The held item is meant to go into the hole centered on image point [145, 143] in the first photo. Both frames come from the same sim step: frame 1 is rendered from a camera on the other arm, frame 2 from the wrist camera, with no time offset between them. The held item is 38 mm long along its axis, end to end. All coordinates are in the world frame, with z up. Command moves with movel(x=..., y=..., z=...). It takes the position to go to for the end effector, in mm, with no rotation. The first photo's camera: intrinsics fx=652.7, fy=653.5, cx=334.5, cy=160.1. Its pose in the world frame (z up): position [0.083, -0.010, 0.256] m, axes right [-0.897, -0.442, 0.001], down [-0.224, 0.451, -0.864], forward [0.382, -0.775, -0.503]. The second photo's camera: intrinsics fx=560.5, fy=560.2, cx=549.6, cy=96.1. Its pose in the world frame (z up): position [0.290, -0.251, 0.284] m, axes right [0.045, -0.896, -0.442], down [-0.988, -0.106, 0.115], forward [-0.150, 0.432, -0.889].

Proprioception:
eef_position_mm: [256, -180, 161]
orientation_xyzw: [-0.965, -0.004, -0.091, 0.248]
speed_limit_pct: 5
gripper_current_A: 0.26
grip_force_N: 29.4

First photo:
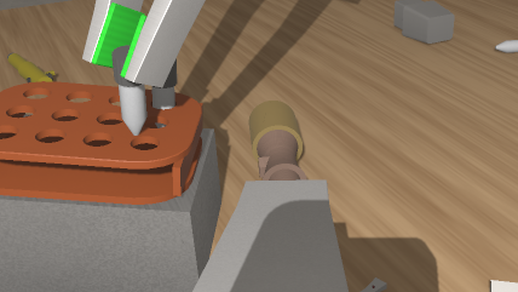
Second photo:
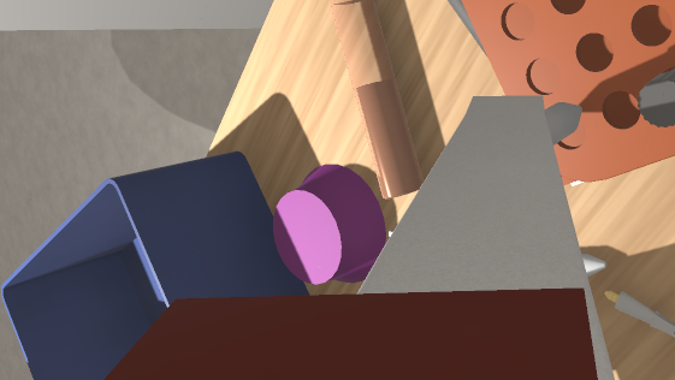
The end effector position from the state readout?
[256, -180, 161]
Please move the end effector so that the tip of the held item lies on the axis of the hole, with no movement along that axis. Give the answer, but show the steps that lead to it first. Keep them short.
Now at [256, -180, 161]
Move by [-8, 3, -1]
x: 256 - 8 = 248
y: -180 + 3 = -177
z: 161 - 1 = 160
So: movel(x=248, y=-177, z=160)
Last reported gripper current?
0.26 A
